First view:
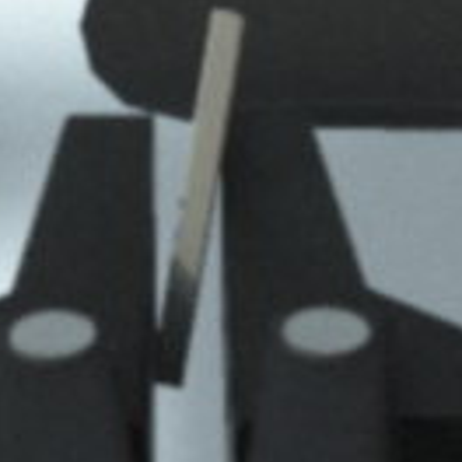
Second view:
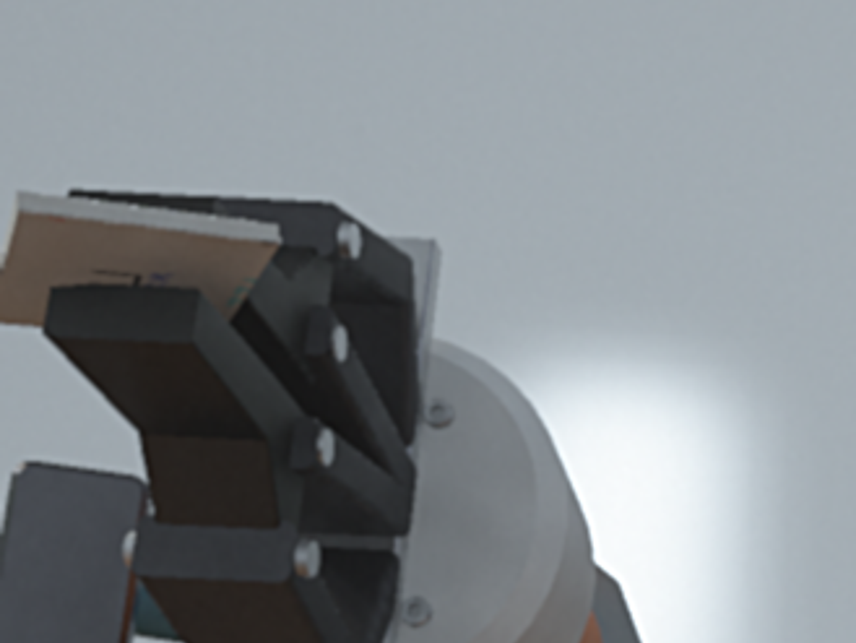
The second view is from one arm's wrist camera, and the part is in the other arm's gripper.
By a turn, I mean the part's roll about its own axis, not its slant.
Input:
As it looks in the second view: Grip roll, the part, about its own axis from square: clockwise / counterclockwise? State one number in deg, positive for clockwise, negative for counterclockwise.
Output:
-10.3
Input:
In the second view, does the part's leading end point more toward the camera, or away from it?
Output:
toward
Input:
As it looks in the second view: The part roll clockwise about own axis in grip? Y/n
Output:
no
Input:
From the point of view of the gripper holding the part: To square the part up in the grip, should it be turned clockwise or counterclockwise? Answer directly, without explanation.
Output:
counterclockwise
